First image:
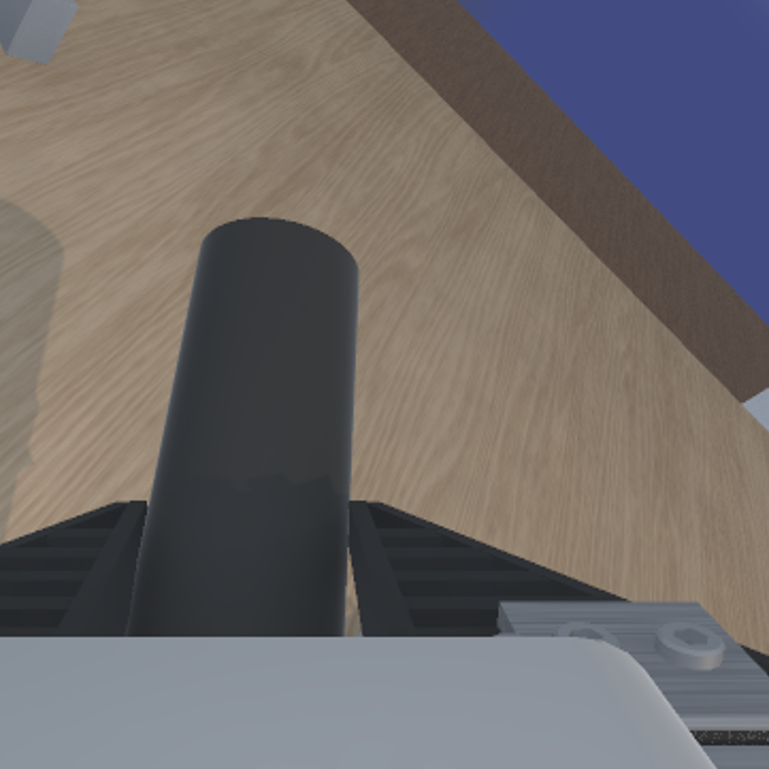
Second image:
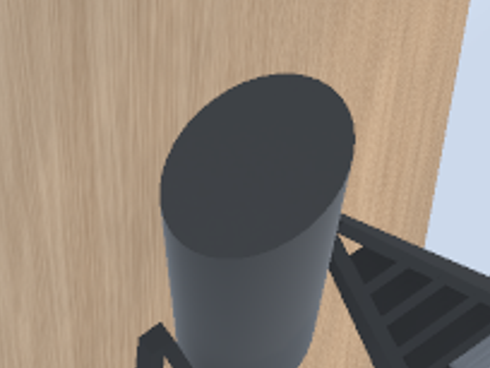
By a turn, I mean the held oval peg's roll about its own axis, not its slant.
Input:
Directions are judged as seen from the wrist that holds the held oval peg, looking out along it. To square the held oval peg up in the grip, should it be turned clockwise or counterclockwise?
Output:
counterclockwise

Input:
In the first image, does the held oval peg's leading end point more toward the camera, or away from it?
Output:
away

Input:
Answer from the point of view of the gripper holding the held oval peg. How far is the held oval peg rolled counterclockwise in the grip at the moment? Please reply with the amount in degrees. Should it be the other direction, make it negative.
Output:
-13
